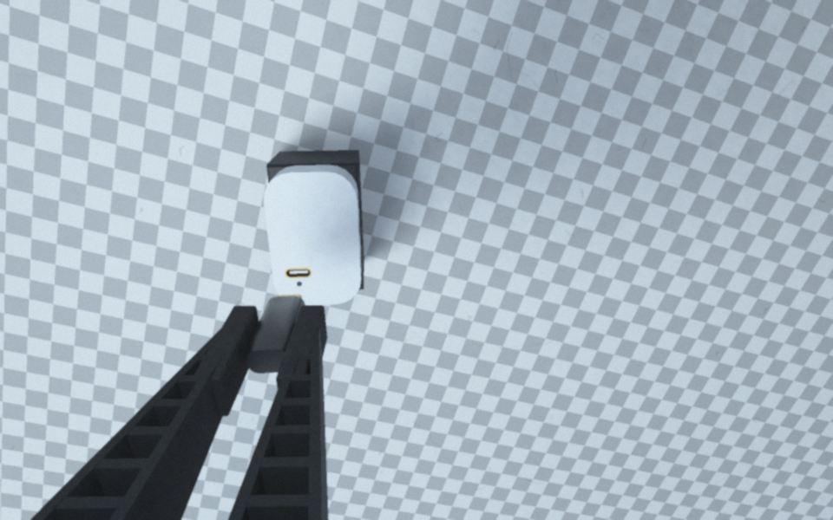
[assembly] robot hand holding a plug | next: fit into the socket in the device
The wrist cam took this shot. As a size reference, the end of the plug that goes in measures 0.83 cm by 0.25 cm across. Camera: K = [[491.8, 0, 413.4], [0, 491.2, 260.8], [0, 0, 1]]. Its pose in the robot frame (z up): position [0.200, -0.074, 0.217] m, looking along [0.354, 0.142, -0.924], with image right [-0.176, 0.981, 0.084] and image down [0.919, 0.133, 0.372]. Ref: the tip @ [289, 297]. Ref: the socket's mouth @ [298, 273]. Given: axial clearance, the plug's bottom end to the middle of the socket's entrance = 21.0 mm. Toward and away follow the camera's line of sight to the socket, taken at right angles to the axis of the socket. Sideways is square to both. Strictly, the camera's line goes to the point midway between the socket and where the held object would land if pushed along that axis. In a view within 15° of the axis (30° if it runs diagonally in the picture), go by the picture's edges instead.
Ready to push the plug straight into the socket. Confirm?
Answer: Yes. It's lined up and straight, so slide it straight in.
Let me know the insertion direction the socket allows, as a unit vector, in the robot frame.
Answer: [0.00, 0.00, -1.00]
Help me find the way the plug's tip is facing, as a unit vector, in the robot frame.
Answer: [0.01, 0.00, -1.00]
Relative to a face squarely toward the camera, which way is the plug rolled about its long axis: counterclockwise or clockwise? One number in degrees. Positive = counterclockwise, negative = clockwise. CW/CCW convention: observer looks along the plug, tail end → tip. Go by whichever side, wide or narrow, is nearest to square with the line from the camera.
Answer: +22
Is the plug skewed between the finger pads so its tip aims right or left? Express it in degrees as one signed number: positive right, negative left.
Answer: -4
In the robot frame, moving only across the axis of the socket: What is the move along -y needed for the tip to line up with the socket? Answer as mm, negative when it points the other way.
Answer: 0
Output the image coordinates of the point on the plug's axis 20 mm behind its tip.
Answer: [279, 326]
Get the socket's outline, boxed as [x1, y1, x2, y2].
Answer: [286, 268, 310, 277]
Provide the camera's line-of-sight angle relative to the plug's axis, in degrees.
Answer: 27°
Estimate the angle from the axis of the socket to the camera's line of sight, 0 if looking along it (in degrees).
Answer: 24°
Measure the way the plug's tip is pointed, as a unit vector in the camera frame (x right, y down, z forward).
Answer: [-0.08, -0.37, 0.93]
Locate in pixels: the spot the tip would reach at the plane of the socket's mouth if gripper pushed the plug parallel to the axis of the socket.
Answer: [298, 272]
